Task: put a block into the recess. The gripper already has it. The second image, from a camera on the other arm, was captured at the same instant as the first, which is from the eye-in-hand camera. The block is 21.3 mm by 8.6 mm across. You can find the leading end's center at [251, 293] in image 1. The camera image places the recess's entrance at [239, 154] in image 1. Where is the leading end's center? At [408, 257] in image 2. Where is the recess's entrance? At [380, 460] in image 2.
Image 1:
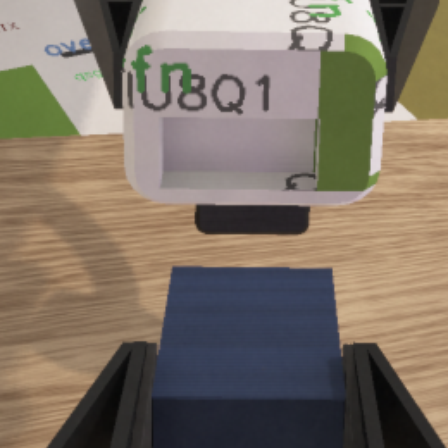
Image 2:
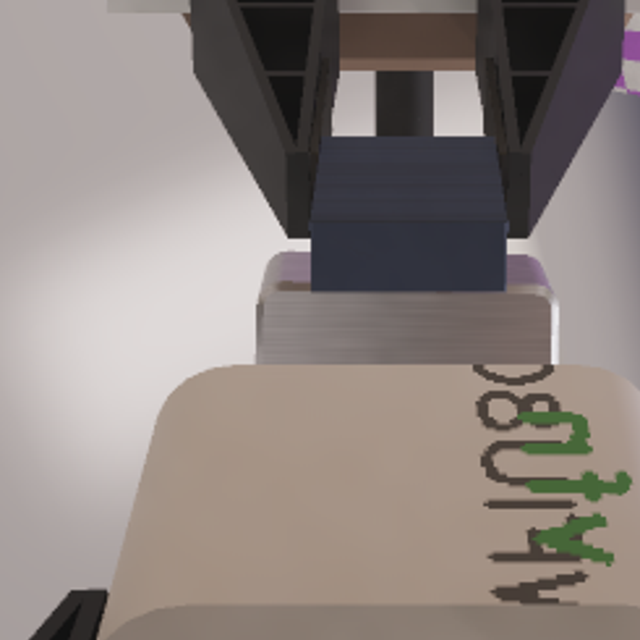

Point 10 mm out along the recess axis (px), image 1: [237, 193]
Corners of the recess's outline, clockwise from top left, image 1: [158, 117], [320, 119], [317, 190], [159, 188]
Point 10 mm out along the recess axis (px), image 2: [382, 384]
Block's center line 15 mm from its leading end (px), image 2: [408, 191]
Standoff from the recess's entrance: 27.8 mm
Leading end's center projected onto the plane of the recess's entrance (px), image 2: [409, 437]
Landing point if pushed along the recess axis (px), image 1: [254, 166]

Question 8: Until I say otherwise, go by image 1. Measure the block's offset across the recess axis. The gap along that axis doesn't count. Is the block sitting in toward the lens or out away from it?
out

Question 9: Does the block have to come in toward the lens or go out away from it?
in

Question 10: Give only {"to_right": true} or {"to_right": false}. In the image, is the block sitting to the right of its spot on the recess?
{"to_right": true}

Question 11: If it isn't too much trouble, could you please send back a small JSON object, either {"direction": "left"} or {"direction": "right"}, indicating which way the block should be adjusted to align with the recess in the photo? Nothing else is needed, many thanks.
{"direction": "left"}

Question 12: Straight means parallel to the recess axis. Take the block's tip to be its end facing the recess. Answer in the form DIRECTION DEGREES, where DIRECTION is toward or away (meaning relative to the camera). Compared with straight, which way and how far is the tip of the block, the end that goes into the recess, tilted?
away 2

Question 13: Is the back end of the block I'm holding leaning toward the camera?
Yes.
